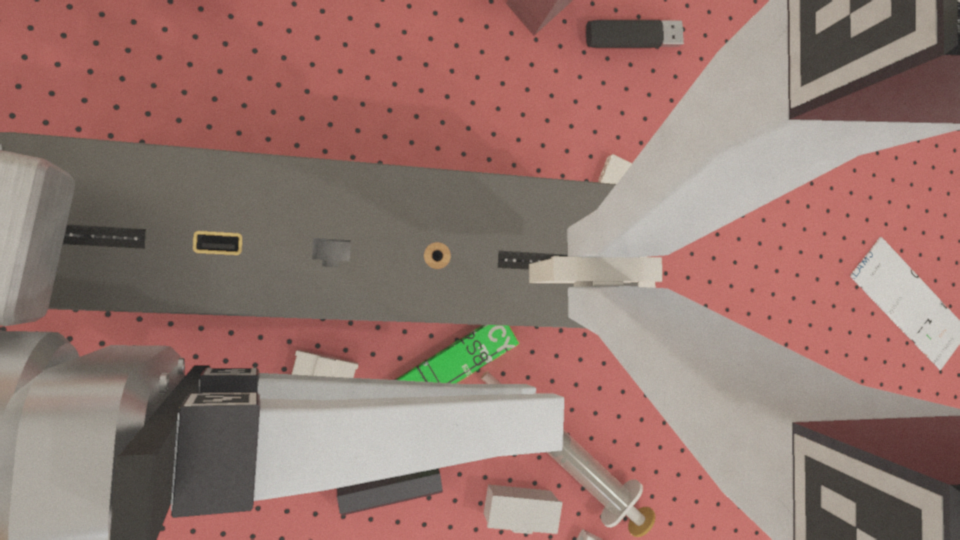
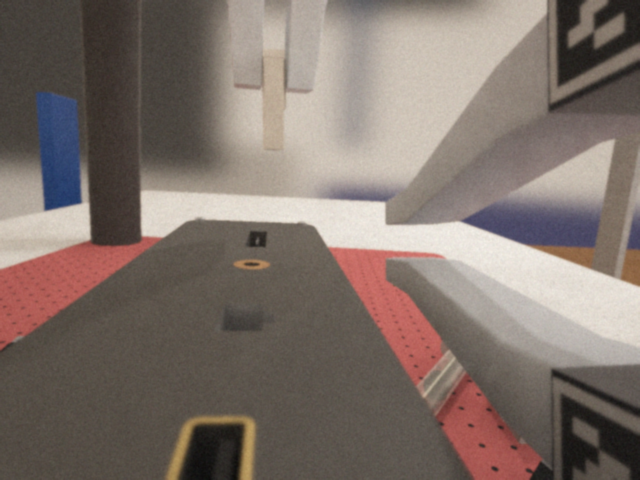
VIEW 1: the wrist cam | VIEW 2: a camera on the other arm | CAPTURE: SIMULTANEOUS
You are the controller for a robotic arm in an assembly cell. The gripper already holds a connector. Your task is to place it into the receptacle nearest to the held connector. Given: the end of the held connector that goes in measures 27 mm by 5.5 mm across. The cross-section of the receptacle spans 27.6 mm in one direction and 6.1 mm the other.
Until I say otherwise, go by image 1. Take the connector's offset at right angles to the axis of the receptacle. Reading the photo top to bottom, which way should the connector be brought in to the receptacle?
Toward the top
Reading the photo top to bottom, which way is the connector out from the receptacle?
Toward the bottom
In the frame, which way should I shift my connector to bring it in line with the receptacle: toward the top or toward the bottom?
top
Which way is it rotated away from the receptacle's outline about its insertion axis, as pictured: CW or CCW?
CCW
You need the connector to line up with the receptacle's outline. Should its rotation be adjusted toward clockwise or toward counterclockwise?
It should be adjusted toward clockwise.
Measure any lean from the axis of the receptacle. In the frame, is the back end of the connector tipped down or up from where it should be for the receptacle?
up
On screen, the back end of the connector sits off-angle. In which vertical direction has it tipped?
Up
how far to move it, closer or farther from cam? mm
closer, 2.8 mm
